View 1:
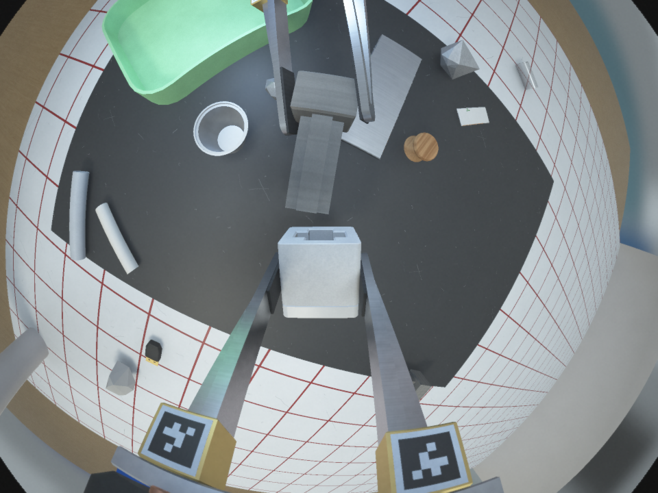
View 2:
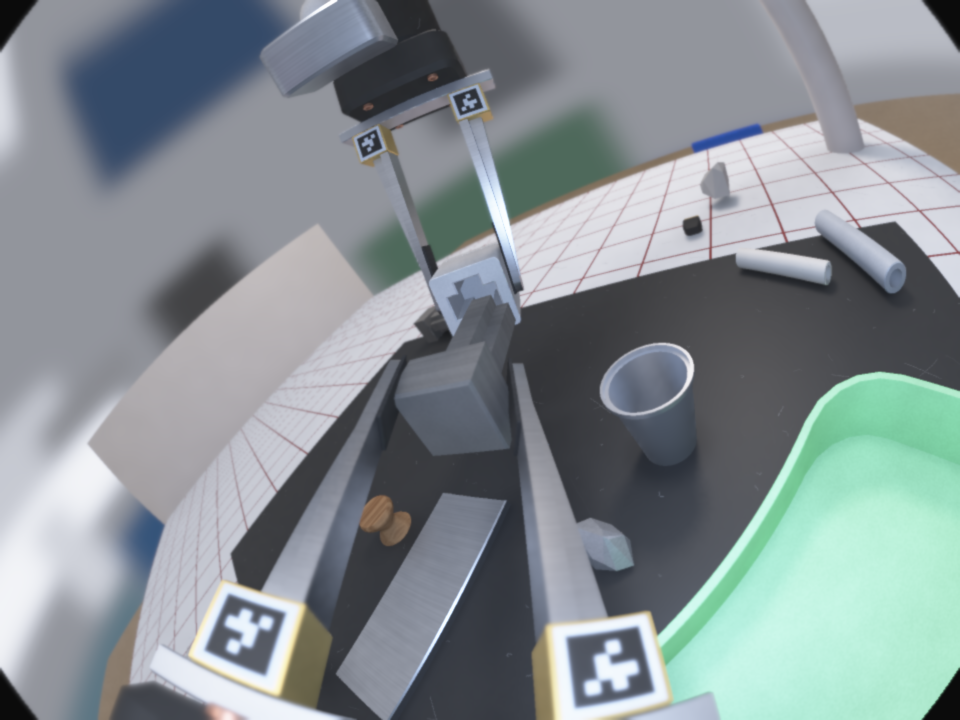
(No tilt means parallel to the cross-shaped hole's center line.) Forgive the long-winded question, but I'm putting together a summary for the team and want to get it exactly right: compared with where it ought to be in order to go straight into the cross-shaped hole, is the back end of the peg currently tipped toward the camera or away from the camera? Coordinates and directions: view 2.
Away
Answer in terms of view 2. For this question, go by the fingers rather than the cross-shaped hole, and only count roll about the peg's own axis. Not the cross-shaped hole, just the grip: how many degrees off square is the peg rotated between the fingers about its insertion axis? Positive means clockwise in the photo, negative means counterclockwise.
-26°
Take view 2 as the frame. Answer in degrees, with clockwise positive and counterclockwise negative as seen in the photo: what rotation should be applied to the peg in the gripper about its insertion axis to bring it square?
+26°
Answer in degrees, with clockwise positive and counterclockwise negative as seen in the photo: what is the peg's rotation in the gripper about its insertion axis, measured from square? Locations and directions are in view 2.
-26°
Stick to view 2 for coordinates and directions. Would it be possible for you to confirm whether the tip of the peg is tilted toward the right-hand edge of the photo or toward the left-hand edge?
It is tilted toward the right-hand edge.
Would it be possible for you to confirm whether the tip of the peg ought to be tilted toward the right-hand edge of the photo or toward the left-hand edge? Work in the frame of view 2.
It ought to be tilted toward the left-hand edge.
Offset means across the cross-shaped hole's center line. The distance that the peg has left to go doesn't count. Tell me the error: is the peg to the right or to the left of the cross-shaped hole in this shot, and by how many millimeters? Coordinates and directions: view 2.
To the right, 8.6 millimeters
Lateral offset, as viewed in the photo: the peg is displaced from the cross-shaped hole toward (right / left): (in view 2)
Right
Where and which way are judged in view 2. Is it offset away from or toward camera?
Away
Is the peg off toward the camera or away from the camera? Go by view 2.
away from the camera
